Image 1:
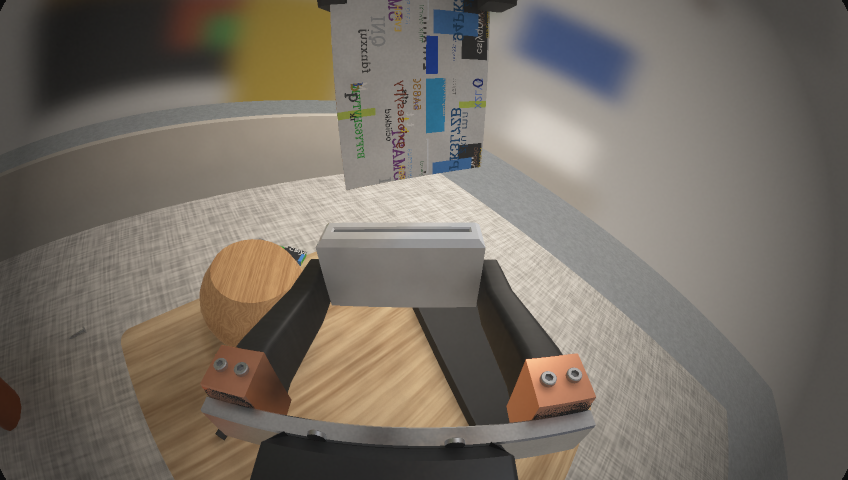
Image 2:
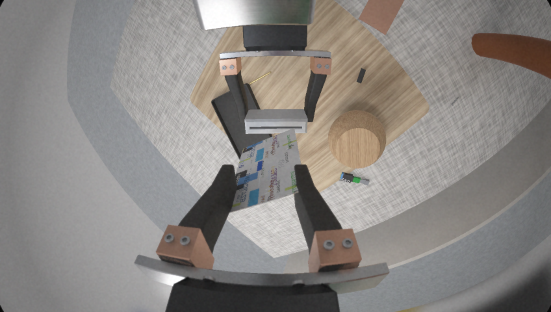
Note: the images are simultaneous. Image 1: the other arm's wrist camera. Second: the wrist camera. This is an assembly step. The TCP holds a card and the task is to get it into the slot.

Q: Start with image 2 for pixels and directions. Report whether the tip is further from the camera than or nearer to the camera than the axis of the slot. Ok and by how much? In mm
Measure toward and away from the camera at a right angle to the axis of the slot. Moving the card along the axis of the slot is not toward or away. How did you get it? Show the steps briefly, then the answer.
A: Image 2: tip at (268, 138), slot at (275, 127)
Image 1: tip at (418, 176), slot at (400, 229)
Let g be the gap along the axis, d the offset away from image 2's camera, and s the offset to the right in image 2
s ≈ -7.2 mm
In image 2 it looks 10.7 mm out along the axis: 0.39 g + 0.92 d + 0.04 s = 10.7
In image 1 it looks 19.1 mm out along the axis: 0.84 g + 0.54 d + 0.09 s = 19.1
Solving: g = 21.8 mm, d = 2.7 mm
=> Further, 2.7 mm
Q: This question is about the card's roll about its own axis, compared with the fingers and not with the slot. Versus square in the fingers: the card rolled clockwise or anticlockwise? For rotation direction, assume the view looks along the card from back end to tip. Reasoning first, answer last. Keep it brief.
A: Across its tip, its midline runs from (244, 148) to (292, 128)
Square in the fingers, that would run from (241, 139) to (294, 138)
So it's rolled about 23° anticlockwise
=> Anticlockwise
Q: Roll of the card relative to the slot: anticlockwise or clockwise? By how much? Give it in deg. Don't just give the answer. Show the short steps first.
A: Across its tip, its midline runs from (244, 148) to (292, 128)
Matched to the slot, that would run from (241, 139) to (294, 138)
So it's rolled about 23° anticlockwise
=> Anticlockwise, 23°
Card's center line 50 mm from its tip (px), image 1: (417, 36)
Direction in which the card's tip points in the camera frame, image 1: [0.00, 0.82, 0.58]
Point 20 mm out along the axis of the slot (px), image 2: (275, 135)
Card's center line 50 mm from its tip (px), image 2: (265, 168)
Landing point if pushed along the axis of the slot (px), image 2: (268, 129)
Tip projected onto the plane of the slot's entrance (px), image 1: (419, 226)
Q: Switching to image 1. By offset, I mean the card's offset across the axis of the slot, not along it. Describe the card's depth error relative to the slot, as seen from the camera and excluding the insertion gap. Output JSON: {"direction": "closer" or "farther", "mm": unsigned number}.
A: {"direction": "farther", "mm": 1.7}
